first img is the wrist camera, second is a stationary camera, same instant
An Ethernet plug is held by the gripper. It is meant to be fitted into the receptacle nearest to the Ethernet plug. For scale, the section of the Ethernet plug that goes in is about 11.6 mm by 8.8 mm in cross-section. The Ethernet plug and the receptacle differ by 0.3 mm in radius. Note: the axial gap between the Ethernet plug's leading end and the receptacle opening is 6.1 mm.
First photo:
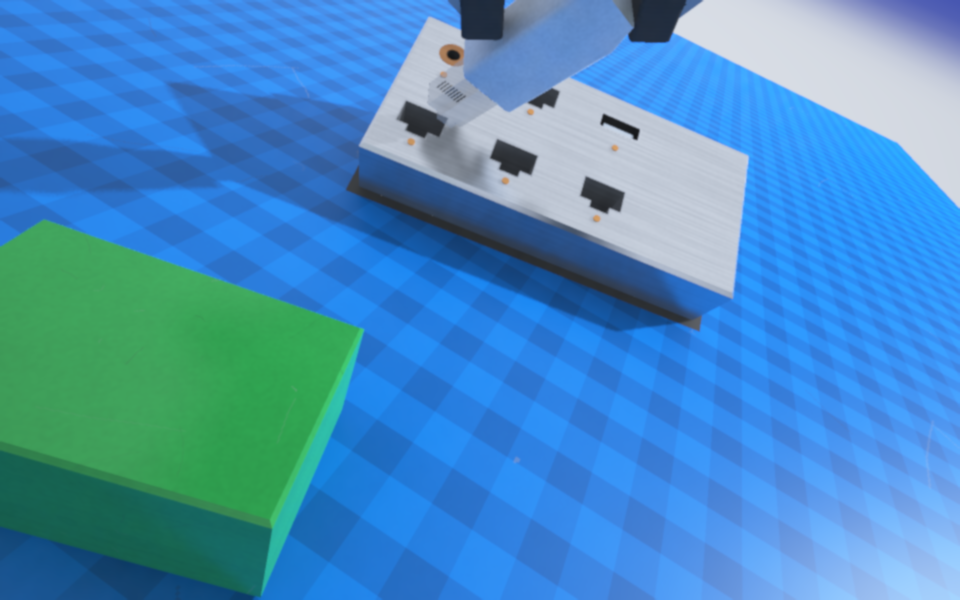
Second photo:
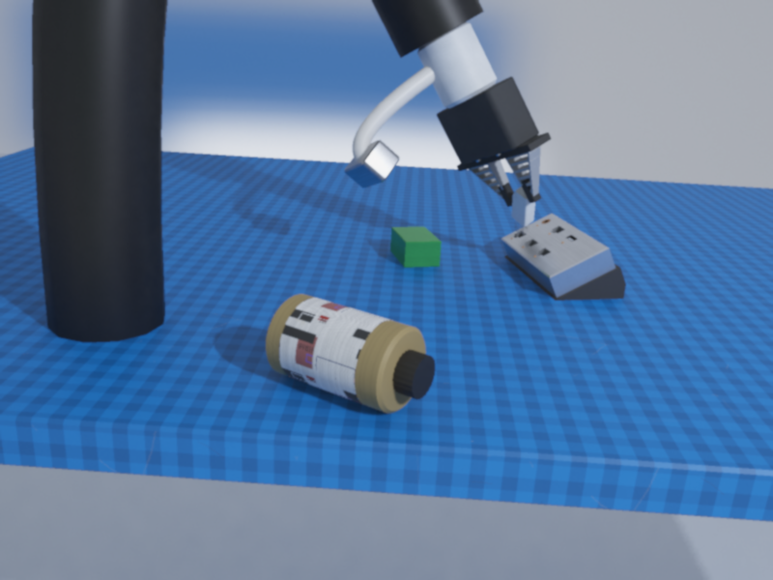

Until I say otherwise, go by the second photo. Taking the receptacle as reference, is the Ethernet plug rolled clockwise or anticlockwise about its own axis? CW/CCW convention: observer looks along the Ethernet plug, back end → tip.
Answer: Anticlockwise
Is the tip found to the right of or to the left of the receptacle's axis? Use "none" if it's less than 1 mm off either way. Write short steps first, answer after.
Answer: Tip at (521, 229), receptacle at (520, 234)
Gap along the axis ≈ 6.1 mm
Pushed straight in, it lands at (523, 235)
Its miss has a component of 3.0 px to the right
Scale that way ≈ 1.14 px/mm
Offset = 3.0 / 1.14 = 2.6 mm
Answer: Right
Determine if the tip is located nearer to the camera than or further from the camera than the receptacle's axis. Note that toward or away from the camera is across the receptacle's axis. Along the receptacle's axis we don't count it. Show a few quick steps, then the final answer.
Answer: The second photo: tip at (521, 229), receptacle at (520, 234)
The first photo: tip at (444, 106), receptacle at (422, 118)
Let g be the gap along the axis, d the offset away from the second photo's camera, and s the offset to the right in the second photo
s ≈ 2.6 mm
In the second photo it looks 3.9 mm out along the axis: 0.92 g + 0.4 d = 3.9
In the first photo it looks 5.0 mm across the axis (right is positive): -0.89 d + 0.45 s = 5.0
Solving: g = 6.1 mm, d = -4.3 mm
Answer: Nearer
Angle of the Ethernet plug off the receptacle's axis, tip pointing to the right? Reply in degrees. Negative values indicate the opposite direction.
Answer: -15
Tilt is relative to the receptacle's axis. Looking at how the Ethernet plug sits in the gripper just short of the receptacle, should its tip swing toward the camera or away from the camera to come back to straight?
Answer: Its tip should swing 31° toward the camera.
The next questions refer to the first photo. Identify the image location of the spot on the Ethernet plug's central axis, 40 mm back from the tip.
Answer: (576, 17)
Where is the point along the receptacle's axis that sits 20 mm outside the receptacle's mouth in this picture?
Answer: (432, 60)
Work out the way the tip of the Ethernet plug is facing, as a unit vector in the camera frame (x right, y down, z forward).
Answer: [-0.73, 0.20, 0.65]
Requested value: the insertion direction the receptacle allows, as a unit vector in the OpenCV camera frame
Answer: [-0.22, 0.35, 0.91]
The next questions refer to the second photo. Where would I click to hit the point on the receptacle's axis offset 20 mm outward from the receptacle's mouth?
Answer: (513, 214)
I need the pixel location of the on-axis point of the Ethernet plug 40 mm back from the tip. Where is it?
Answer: (524, 199)
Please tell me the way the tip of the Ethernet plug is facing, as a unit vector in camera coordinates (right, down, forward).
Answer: [0.10, 0.55, 0.83]
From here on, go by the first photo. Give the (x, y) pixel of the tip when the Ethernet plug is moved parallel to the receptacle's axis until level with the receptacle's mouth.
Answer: (441, 122)
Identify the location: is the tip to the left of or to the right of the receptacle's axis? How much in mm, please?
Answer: Right, 5.0 mm
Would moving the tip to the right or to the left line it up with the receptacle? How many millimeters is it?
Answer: Left, 5.0 mm
